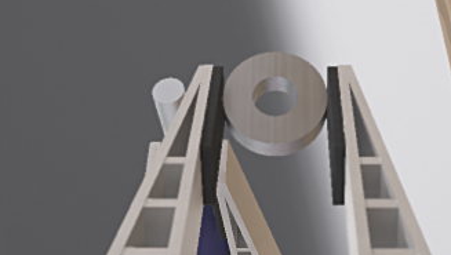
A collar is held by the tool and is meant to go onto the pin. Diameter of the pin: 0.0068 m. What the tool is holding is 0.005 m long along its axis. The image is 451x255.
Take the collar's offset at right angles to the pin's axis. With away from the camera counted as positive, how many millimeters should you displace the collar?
18.6 mm
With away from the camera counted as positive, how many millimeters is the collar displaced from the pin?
-18.6 mm
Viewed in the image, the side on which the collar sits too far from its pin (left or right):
Right
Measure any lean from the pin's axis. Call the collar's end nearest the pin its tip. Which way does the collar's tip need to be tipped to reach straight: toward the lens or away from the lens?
Toward the lens, by 9°.
